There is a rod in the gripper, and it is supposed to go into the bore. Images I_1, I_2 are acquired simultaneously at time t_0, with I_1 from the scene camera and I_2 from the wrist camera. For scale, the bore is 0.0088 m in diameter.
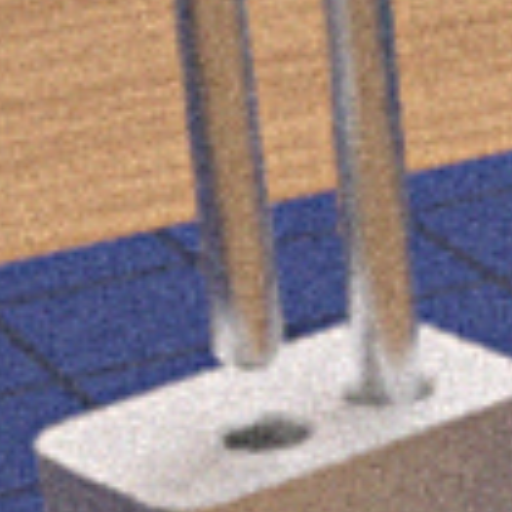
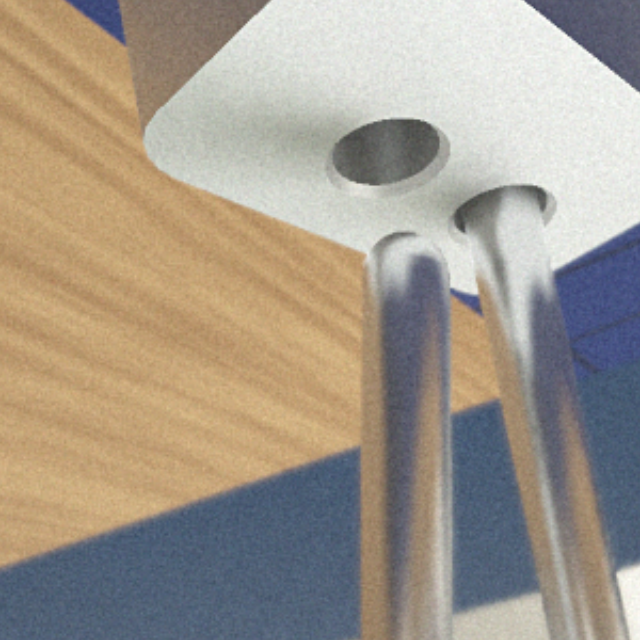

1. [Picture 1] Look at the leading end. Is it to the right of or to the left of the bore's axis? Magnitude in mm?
left, 0.7 mm
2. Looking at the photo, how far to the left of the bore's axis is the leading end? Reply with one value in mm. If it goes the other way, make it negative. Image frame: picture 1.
0.7
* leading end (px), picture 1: (251, 365)
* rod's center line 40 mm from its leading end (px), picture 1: (209, 4)
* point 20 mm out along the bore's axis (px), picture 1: (246, 243)
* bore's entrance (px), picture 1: (265, 432)
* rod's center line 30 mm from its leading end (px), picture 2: (406, 612)
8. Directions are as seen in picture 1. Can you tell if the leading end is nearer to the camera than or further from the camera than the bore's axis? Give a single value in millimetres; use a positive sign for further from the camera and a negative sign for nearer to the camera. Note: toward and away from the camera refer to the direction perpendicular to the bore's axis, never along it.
0.2
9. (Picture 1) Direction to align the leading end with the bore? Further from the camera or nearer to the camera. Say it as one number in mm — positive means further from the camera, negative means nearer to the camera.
-0.2
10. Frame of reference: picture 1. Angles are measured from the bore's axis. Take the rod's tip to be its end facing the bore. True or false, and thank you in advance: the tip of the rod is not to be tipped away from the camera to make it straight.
True
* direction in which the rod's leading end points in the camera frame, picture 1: [0.07, 0.81, 0.58]
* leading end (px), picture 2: (405, 237)
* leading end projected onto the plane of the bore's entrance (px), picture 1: (257, 432)
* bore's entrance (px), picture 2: (388, 160)
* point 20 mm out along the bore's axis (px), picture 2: (434, 396)
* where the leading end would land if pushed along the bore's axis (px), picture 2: (389, 154)
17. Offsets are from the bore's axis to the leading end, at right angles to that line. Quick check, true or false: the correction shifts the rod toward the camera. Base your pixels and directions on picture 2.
False
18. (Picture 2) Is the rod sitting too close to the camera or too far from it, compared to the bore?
Too close
